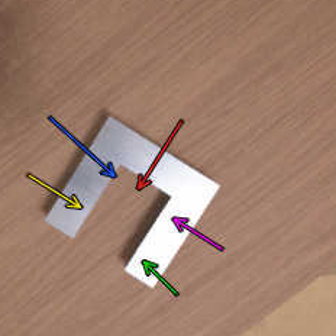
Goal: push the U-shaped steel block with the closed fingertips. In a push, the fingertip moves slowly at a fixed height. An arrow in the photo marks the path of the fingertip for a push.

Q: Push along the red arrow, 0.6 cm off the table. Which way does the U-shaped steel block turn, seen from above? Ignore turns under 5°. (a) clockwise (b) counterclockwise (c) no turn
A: c
